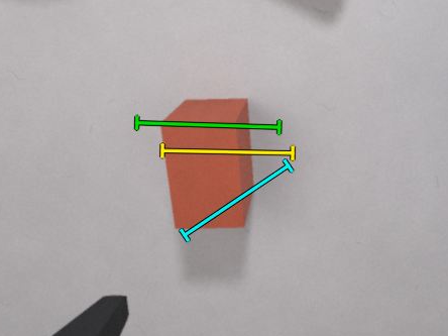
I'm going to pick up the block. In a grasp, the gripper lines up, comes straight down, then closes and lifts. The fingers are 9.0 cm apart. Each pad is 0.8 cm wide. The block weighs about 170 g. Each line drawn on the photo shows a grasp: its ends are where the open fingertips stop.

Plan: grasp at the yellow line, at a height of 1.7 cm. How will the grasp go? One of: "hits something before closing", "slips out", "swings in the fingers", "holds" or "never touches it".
holds
